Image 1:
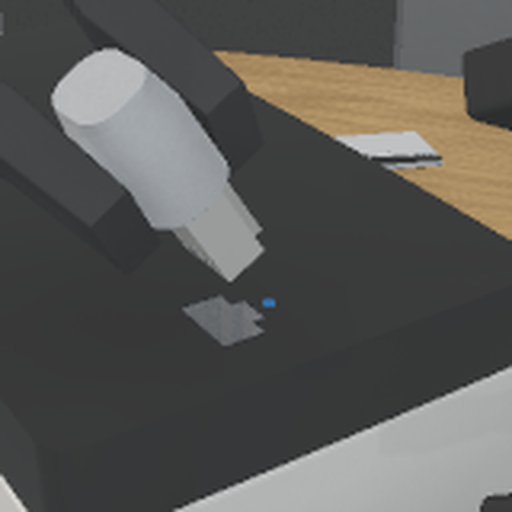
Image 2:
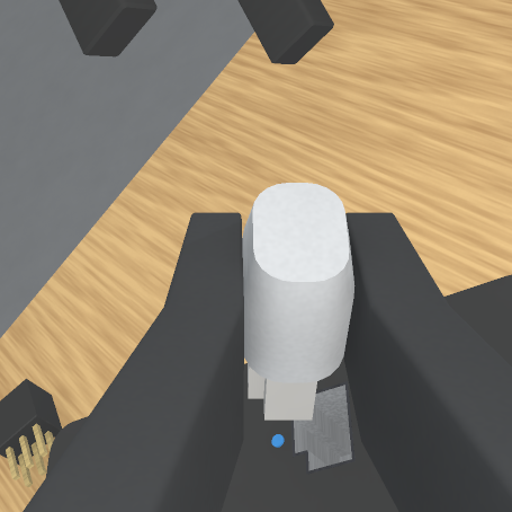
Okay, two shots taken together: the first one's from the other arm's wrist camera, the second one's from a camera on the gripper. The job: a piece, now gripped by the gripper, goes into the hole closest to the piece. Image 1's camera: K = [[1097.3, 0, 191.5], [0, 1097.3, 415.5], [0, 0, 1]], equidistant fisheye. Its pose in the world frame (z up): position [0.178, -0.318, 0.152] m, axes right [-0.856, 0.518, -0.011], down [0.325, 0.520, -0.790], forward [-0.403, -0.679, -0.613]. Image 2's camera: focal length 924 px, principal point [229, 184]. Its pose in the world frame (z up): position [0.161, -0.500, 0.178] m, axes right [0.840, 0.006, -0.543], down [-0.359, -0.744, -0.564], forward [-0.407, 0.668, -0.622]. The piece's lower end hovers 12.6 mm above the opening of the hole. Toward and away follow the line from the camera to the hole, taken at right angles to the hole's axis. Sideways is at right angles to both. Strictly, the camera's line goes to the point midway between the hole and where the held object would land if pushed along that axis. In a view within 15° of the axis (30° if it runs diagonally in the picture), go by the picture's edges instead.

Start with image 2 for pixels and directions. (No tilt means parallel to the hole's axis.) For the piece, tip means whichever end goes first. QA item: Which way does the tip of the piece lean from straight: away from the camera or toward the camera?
The tip leans 23° away from the camera.
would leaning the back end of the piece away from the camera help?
yes
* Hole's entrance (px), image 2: [327, 427]
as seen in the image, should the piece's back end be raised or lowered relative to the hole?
it should be lowered.
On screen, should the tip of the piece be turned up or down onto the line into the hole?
up
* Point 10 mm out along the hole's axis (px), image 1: [222, 262]
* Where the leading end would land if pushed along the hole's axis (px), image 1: [224, 324]
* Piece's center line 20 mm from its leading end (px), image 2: [293, 302]
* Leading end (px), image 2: [286, 383]
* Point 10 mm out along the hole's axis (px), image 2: [294, 399]
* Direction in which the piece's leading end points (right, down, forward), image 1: [0.47, 0.49, 0.74]
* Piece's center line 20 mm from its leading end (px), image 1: [155, 160]
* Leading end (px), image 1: [225, 250]
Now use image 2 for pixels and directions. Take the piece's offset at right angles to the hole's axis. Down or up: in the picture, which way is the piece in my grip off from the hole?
up
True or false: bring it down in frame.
True
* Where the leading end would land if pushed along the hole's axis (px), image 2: [328, 419]
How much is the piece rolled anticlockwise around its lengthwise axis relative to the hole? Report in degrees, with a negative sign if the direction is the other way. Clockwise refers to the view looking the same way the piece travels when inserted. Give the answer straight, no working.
0
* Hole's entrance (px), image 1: [222, 320]
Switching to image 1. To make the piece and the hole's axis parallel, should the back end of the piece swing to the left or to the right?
Right
